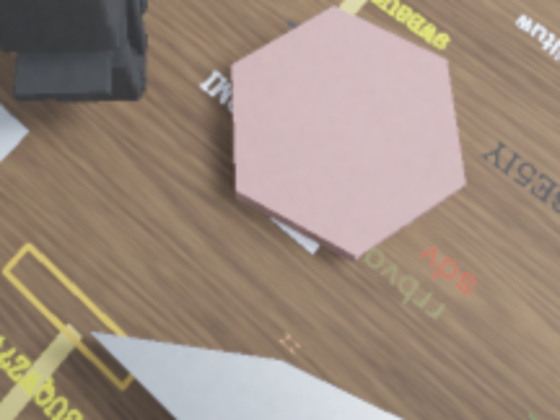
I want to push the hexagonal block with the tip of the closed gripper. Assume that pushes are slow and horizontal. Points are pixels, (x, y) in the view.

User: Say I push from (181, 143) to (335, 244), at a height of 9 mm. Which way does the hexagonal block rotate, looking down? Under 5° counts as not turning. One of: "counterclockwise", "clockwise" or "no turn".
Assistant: counterclockwise

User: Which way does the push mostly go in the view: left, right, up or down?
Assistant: right
